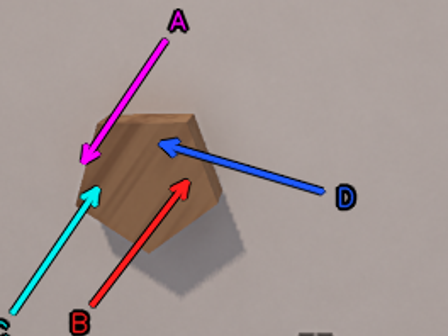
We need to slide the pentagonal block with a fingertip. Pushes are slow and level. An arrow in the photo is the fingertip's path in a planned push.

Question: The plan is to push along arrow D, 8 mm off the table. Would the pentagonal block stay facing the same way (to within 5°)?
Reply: No
